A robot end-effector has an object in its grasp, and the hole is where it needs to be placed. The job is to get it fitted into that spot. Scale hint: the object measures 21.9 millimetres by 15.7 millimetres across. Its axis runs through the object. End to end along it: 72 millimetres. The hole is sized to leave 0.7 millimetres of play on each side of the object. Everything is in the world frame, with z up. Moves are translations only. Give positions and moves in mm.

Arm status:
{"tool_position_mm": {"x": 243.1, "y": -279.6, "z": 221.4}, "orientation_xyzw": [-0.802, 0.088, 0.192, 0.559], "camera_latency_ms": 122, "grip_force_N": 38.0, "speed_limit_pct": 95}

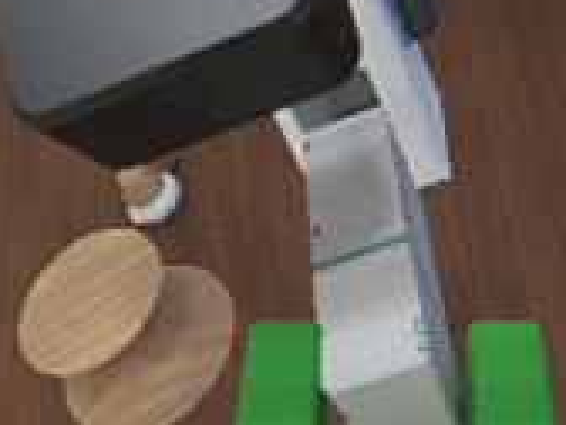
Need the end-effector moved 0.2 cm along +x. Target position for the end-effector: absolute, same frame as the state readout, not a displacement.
{"x": 245.1, "y": -279.6, "z": 221.4}
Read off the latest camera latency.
122 ms
